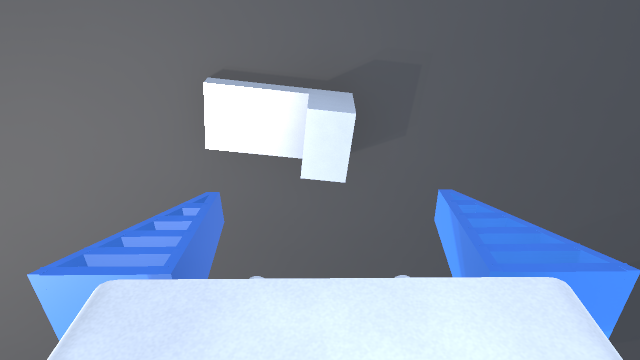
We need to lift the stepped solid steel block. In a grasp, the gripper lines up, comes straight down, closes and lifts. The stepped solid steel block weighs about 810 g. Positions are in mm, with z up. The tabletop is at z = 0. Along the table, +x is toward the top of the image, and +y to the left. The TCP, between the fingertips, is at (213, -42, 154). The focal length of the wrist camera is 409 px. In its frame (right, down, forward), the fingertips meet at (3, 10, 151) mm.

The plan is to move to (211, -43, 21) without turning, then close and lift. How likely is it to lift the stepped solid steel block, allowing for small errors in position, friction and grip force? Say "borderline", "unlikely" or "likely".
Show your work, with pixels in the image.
Open fingertips: (269, 99) and (389, 97)
Their height above the table: 21 mm
Way in: clear.
The fingers overlap it by 21 mm from their tips.
Width at the pads: 31 mm
Once gripped, the pads press on it head-on.
Weight: about 810 g
Center of mass: (297, 128), 30 mm horizontally from the middle of where it's gripped
The pads can hold that.
Answer: likely

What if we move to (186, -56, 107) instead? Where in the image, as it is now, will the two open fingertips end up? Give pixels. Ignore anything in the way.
(277, 202) and (436, 200)

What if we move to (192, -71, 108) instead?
(307, 192) and (469, 190)

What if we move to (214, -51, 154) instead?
(246, 206) and (462, 204)

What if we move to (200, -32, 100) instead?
(230, 171) and (388, 170)
